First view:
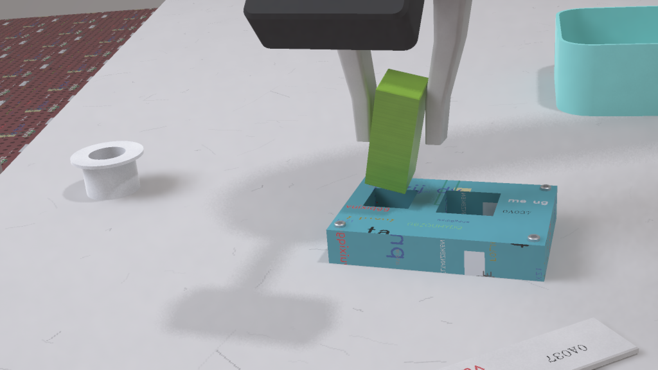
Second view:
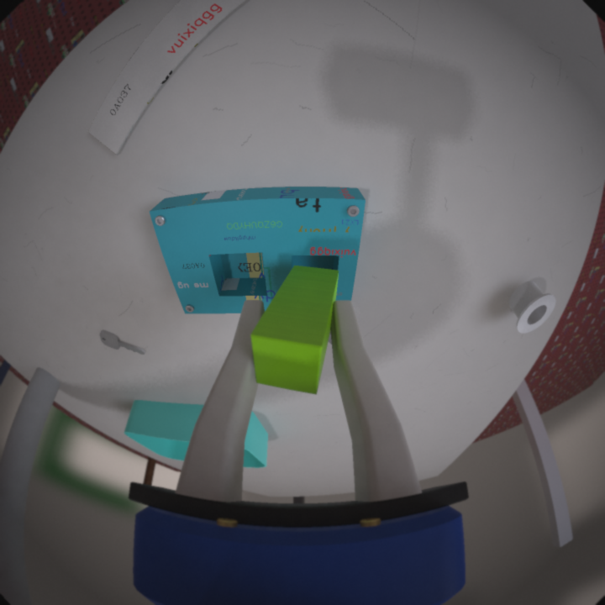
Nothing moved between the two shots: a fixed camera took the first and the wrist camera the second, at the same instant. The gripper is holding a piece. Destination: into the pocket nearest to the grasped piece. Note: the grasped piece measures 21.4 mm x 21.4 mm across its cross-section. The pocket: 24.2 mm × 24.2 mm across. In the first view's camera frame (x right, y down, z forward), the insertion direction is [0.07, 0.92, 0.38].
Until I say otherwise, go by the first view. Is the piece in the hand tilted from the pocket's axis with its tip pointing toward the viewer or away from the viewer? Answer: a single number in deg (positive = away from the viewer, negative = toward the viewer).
+15

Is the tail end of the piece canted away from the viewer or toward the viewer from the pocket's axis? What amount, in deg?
15° toward

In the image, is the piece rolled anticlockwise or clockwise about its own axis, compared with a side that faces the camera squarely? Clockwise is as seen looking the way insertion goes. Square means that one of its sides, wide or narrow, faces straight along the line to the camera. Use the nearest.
clockwise
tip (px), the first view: [390, 177]
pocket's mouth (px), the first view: [391, 198]
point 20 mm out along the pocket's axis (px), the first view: [389, 162]
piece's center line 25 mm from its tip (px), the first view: [395, 138]
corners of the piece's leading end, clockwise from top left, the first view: [376, 162], [414, 171], [404, 194], [365, 183]
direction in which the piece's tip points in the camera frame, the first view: [-0.07, 0.79, 0.61]
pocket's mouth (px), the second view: [314, 274]
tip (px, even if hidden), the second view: [315, 287]
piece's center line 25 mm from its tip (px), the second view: [305, 314]
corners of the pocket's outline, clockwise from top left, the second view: [291, 255], [339, 255], [335, 292], [292, 292]
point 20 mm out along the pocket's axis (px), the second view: [316, 299]
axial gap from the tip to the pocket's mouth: 12 mm
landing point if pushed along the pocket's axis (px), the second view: [314, 273]
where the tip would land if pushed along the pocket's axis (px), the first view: [391, 198]

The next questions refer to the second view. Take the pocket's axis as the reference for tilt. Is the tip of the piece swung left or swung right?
It's swung right.

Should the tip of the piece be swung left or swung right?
It should be swung left.
